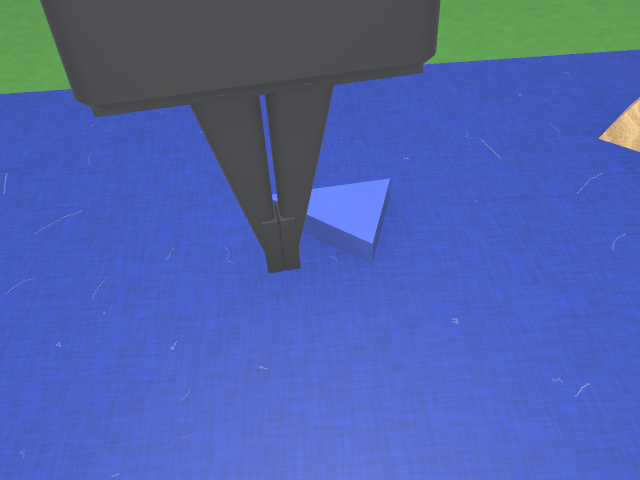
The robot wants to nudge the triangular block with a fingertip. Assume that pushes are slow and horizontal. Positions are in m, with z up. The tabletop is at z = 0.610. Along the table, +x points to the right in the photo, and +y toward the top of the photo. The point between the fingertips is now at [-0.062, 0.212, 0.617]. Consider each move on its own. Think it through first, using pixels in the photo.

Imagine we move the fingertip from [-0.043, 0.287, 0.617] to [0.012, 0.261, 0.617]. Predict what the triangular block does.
Center of mass: [341, 214]
Path: [319, 177] to [411, 199]
Looking along the push, its line passes 0.029 m left of the center of mass.
Pushing on the left turns it clockwise.
Answer: It slides, and turns clockwise by about 25° (seen from above).

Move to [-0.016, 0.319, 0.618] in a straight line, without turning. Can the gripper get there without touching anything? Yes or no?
Path of the gripper's tip: [282, 261] to [359, 146]
Height above the table: 0.007 m to 0.008 m
After 0.019 m, a finger hits the triangular block at [311, 216].
Answer: No

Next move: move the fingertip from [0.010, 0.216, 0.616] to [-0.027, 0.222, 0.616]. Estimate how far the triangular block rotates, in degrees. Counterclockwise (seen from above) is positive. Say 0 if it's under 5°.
Center of mass: [341, 214]
Path: [418, 250] to [348, 246]
Looking along the push, its line passes 0.026 m left of the center of mass.
Pushing on the left turns it clockwise.
Answer: -33
